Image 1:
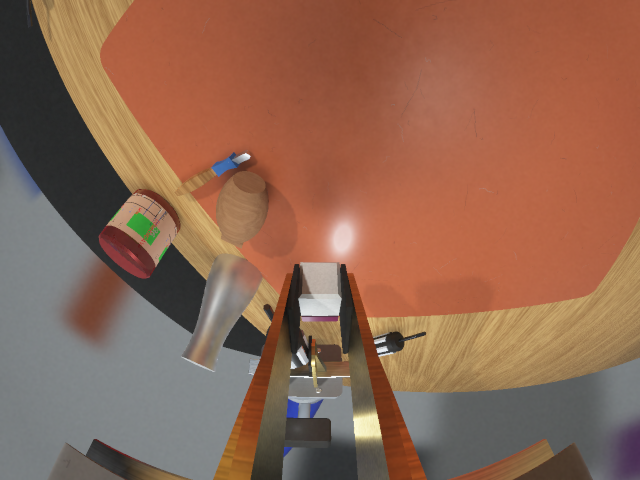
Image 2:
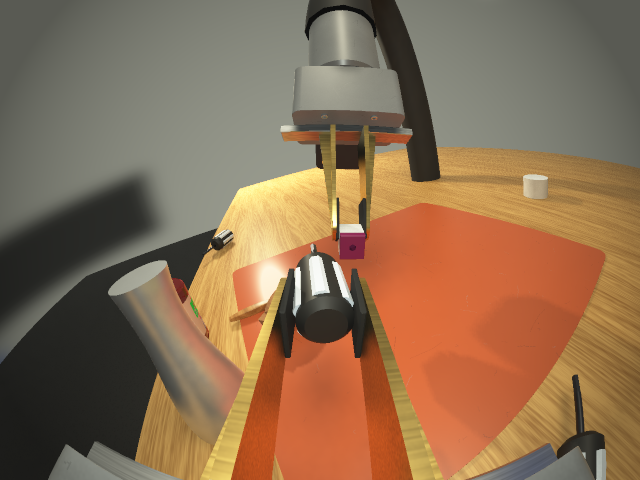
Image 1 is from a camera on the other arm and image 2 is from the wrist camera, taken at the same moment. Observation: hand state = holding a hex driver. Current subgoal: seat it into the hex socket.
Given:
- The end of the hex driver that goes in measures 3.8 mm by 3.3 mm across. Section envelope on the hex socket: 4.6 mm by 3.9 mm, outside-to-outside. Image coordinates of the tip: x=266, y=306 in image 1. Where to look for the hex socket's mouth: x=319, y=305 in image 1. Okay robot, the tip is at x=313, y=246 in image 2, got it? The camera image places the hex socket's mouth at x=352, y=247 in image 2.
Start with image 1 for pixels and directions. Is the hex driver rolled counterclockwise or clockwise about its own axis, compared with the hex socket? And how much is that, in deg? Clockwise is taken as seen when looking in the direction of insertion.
Can't tell exactly from this view: probably between 19° clockwise and 12° counterclockwise. A closer look or another angle would help.
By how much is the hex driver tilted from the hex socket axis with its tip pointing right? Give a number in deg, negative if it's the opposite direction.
-5
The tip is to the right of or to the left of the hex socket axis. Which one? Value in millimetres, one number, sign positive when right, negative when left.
-23.8
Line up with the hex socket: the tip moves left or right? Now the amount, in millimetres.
23.8 mm right
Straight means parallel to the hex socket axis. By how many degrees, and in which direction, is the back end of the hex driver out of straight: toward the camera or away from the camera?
4°, toward the camera
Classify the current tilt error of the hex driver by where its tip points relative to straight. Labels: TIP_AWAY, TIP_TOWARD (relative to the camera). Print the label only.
TIP_AWAY
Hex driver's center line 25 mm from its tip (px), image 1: x=279, y=327
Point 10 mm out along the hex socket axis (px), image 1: x=319, y=313
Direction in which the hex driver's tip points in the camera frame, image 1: [-0.09, -0.67, -0.74]
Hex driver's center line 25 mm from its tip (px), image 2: x=315, y=263
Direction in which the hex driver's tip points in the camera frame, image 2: [-0.08, -0.33, 0.94]
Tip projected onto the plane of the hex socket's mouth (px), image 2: x=313, y=246
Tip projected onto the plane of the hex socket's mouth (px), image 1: x=266, y=306
